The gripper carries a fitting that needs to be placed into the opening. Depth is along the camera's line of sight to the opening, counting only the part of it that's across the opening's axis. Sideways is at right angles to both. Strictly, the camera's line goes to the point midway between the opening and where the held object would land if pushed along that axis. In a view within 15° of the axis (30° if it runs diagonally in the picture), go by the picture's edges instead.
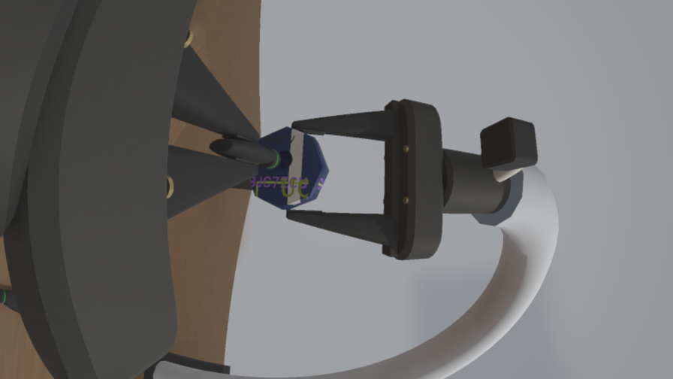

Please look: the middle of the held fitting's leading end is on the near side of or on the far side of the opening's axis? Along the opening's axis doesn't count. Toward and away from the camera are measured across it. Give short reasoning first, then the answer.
Tip at [272, 159], opening at [283, 159]
Gap along the axis ≈ 6.0 mm
Pushed straight in, it lands at [275, 161]
Its miss has a component of 5.8 px to the far side
Scale that way ≈ 1.53 px/mm
Offset = 5.8 / 1.53 = 3.8 mm
So: Far side
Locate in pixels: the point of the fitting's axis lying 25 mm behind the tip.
[252, 154]
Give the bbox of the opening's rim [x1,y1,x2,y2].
[274, 150, 292, 169]
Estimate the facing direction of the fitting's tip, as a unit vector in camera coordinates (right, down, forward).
[0.14, -0.01, 0.99]
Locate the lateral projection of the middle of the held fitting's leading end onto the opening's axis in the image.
[280, 157]
